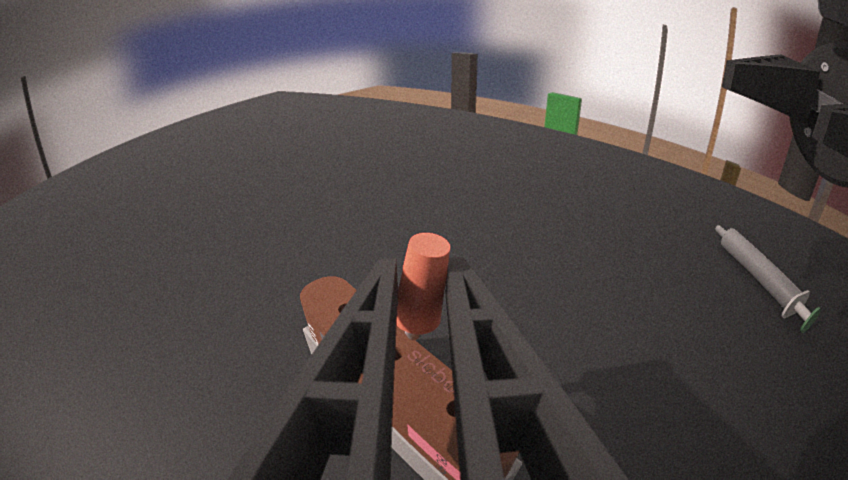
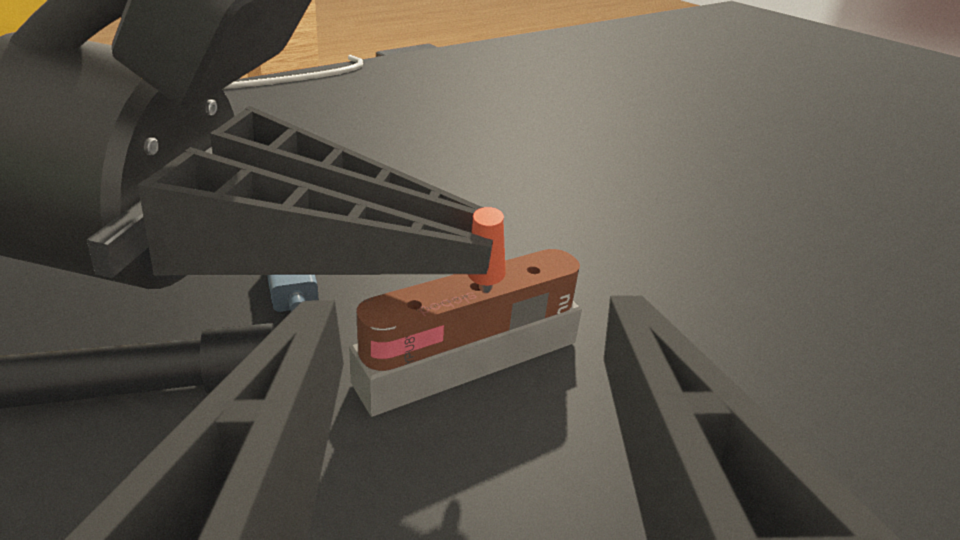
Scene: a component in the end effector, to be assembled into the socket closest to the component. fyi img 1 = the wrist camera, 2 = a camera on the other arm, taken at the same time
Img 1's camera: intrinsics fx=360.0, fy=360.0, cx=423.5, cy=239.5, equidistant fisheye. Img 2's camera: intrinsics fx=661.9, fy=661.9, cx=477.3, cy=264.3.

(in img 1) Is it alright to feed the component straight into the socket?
Not yet. Tilt the component's upper end 8 degrees left and 2 degrees away from the camera, pivoting on its tip. Shift the component 5.7 mm left and 3.4 mm towards the camera. Then guide it straight in.
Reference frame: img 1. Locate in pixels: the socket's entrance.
[393, 353]
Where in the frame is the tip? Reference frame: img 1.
[412, 336]
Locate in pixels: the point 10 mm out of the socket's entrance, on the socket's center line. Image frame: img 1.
[391, 329]
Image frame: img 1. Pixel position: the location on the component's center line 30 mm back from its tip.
[428, 250]
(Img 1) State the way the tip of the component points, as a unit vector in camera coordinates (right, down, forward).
[-0.14, 0.82, 0.56]
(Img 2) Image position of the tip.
[485, 290]
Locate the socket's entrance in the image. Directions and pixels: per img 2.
[476, 286]
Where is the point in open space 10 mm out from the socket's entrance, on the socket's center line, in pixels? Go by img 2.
[479, 262]
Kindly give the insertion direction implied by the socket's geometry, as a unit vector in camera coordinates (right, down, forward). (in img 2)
[-0.07, 0.83, 0.55]
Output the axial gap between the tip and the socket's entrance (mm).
2.8 mm
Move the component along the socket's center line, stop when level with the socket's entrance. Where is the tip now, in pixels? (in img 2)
[485, 297]
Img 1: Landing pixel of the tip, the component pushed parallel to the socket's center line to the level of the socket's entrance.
[413, 343]
